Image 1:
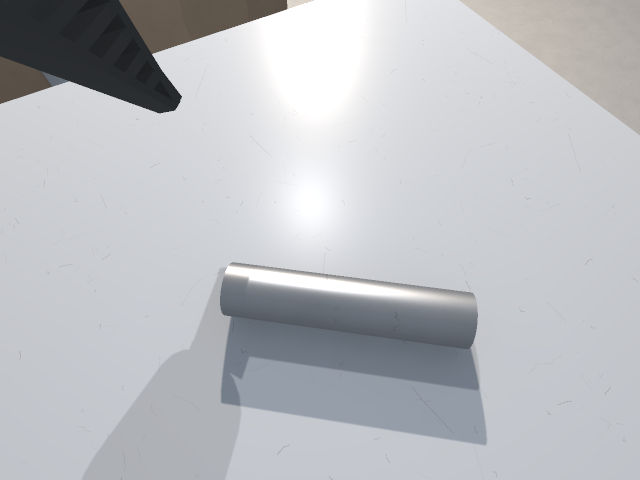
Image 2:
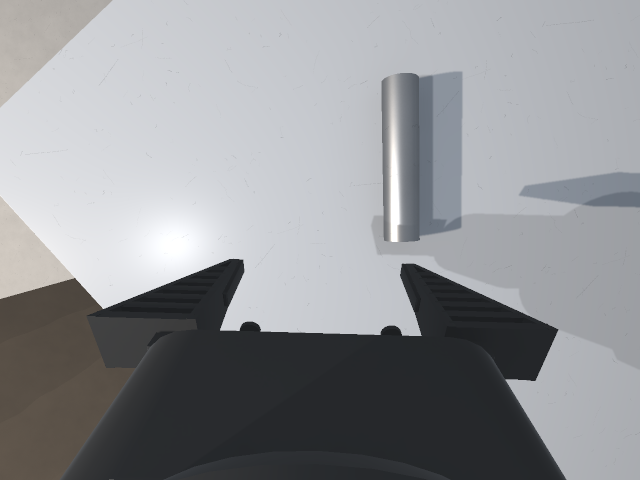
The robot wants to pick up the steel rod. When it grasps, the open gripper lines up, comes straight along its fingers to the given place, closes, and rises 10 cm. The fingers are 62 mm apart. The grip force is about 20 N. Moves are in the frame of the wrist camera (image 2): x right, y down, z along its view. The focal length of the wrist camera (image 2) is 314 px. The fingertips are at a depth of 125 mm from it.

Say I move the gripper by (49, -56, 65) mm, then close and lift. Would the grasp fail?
Yes.
